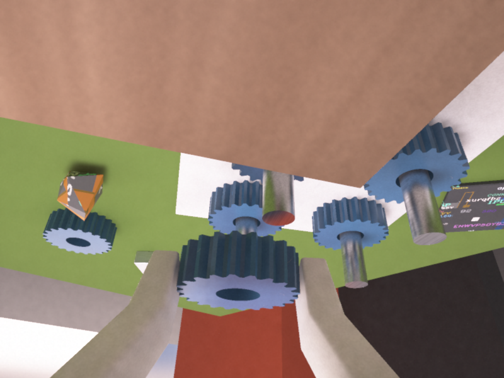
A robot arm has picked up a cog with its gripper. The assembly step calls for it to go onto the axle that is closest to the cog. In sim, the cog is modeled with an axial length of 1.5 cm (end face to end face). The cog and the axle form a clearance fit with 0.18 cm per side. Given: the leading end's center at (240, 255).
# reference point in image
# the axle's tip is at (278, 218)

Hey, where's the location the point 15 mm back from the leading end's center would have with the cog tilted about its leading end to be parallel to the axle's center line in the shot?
(238, 293)
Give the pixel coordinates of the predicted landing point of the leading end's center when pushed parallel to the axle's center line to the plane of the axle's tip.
(241, 227)
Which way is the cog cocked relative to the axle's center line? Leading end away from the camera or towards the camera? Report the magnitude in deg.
0 degrees
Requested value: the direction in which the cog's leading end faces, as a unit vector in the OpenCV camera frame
[0.03, -0.84, 0.53]
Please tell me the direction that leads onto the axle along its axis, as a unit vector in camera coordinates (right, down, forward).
[0.03, -0.84, 0.53]
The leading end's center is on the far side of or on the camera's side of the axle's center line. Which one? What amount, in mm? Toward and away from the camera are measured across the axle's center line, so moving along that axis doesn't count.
Far side, 9 mm
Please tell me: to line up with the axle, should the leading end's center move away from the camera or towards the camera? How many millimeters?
Towards, 9 mm
